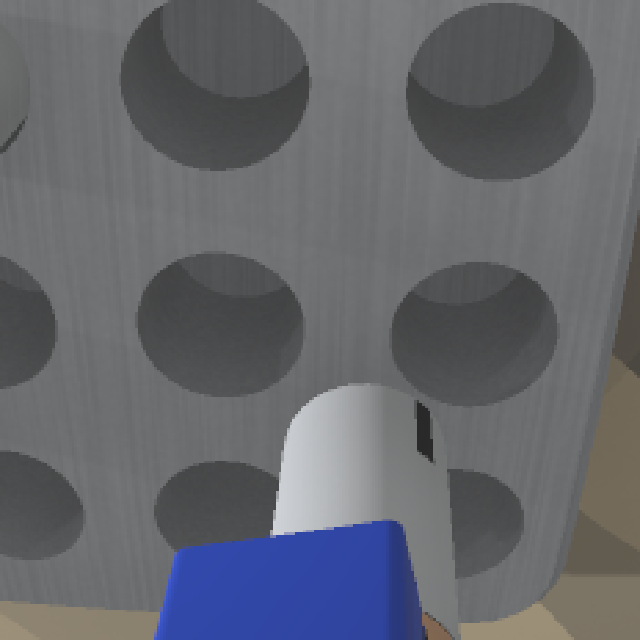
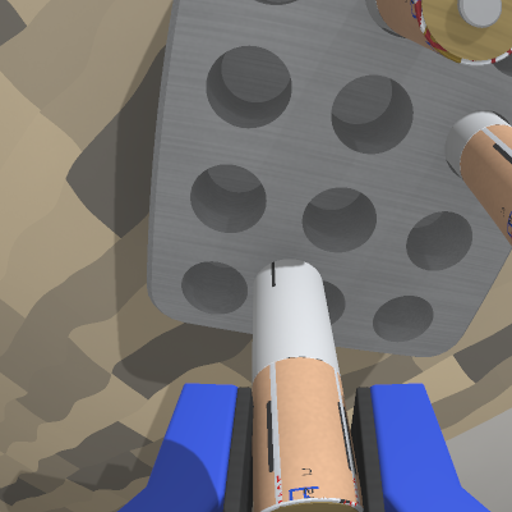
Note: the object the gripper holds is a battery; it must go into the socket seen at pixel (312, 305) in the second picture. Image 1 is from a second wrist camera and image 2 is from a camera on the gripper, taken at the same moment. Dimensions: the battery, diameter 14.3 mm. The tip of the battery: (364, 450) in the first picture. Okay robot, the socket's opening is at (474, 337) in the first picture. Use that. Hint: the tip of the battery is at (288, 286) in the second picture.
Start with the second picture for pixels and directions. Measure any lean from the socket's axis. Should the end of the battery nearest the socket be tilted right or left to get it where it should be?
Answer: right
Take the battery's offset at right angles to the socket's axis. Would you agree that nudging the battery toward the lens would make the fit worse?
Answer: Yes
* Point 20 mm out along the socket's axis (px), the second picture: (316, 370)
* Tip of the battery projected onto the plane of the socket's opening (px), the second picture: (288, 266)
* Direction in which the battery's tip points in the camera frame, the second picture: [-0.08, -0.56, 0.82]
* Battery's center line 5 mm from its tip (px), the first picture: (363, 484)
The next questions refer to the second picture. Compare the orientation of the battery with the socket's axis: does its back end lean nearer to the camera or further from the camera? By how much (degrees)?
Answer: Nearer, 0.5°
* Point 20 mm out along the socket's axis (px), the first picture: (498, 477)
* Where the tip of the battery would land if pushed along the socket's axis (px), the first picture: (364, 404)
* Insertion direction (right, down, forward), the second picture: [-0.03, -0.57, 0.82]
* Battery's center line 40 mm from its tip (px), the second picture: (303, 459)
